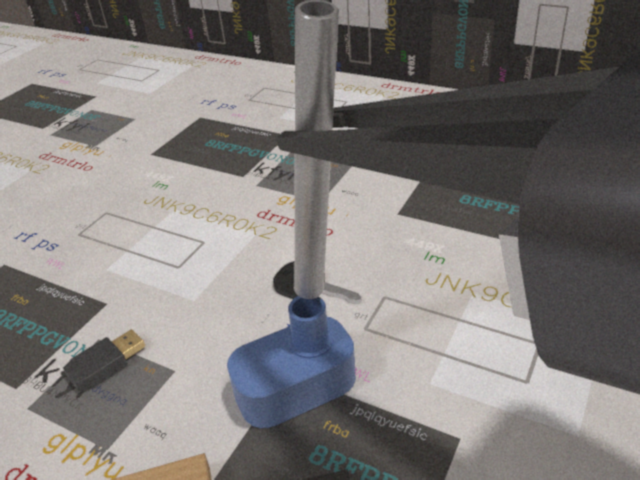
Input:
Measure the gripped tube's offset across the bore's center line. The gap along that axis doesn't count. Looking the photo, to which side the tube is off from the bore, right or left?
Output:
Right
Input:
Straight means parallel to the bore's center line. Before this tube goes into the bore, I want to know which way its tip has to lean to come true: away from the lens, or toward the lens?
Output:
Toward the lens
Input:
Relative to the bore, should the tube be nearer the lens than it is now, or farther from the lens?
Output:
Nearer
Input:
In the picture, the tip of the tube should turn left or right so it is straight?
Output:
right
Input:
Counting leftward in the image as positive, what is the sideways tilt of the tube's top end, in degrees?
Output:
-5°
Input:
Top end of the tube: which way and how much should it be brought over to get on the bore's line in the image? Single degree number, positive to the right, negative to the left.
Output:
-5°
